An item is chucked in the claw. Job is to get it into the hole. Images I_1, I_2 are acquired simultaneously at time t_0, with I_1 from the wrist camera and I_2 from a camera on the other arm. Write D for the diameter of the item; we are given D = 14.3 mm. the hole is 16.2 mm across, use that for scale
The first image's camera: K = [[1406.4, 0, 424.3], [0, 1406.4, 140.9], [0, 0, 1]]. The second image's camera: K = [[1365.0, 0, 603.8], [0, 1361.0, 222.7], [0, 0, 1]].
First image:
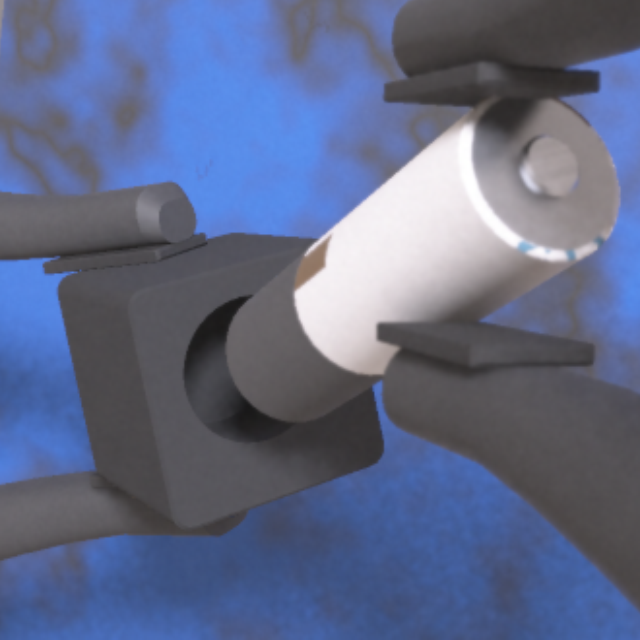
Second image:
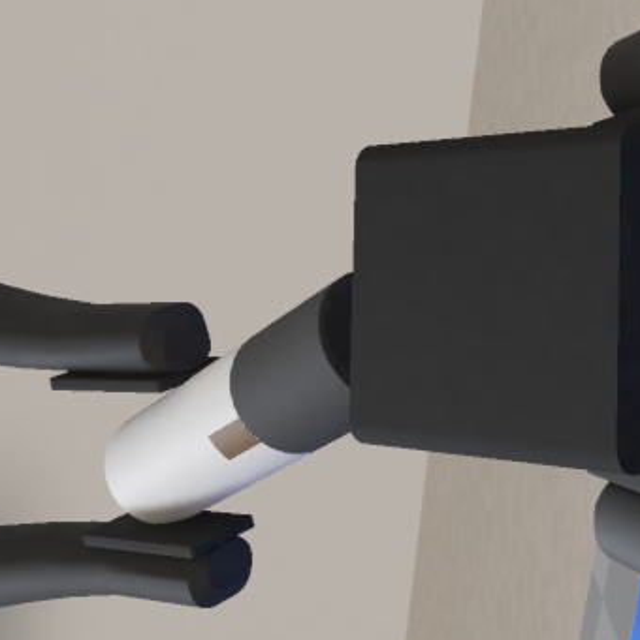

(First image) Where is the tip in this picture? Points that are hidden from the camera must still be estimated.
(289, 355)
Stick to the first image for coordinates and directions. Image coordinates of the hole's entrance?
(254, 368)
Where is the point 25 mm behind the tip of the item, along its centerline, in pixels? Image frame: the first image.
(397, 277)
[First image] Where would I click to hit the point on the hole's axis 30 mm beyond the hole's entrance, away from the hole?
(376, 404)
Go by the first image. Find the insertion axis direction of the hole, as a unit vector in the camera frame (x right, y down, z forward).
[-0.48, 0.03, 0.88]
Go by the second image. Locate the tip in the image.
(382, 334)
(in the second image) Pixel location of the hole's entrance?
(448, 312)
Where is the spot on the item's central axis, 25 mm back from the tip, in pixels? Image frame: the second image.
(259, 408)
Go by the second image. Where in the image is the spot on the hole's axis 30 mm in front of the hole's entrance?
(255, 307)
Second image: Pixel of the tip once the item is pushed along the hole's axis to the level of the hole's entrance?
(452, 337)
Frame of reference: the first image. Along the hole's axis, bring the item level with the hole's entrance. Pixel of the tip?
(254, 346)
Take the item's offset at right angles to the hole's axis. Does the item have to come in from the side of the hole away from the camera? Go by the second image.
Yes
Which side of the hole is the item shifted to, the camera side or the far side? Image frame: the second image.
The far side, 0.6 mm.
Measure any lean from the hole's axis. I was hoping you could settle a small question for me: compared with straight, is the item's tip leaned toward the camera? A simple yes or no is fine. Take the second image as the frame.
Yes
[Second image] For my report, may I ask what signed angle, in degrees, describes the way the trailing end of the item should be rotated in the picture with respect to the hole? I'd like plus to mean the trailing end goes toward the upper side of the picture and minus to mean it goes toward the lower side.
+21°
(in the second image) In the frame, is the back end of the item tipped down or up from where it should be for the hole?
down
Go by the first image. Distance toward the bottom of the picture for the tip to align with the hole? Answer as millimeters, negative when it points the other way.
2.4
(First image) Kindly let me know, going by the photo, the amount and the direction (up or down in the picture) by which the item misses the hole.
Up, 2.4 mm
